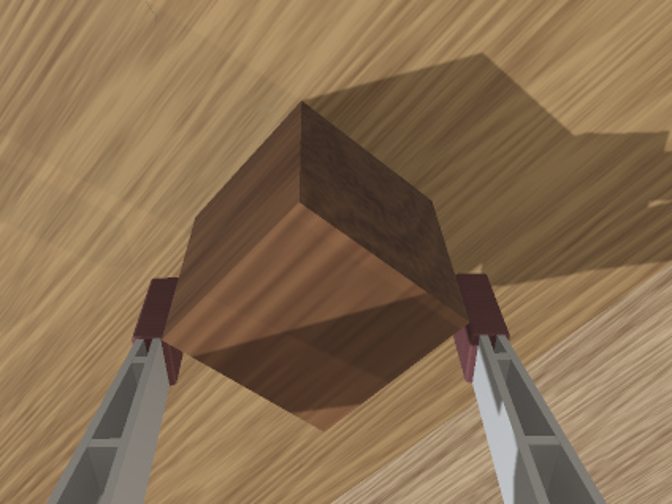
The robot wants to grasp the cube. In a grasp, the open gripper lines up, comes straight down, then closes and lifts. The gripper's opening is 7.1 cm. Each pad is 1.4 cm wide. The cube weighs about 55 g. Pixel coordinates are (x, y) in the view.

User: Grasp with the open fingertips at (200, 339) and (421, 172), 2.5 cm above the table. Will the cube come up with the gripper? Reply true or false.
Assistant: true
